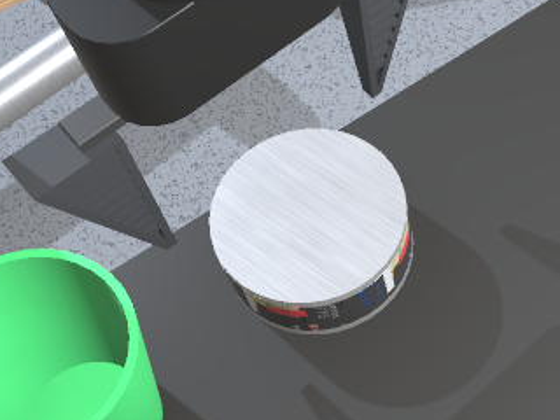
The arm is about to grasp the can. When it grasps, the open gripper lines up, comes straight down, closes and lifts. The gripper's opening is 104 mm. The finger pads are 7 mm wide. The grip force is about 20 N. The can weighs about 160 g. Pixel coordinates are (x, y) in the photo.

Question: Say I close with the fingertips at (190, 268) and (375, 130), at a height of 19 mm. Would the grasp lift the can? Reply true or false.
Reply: true
